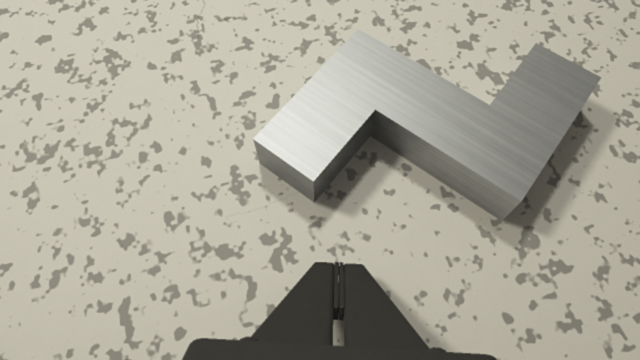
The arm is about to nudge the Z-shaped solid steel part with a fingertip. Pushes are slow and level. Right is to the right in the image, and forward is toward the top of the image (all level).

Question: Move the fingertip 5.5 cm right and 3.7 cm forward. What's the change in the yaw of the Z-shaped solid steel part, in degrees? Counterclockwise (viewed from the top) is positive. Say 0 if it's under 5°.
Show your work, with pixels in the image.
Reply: The push goes from (338, 267) to (498, 160).
In the image, it goes mostly right.
The center of mass is at (427, 121). Projected to the push's height, it's at (425, 125).
The push's line passes below the center of mass.
Pushing right, below the center of mass, turns it counterclockwise.
Answer: 20
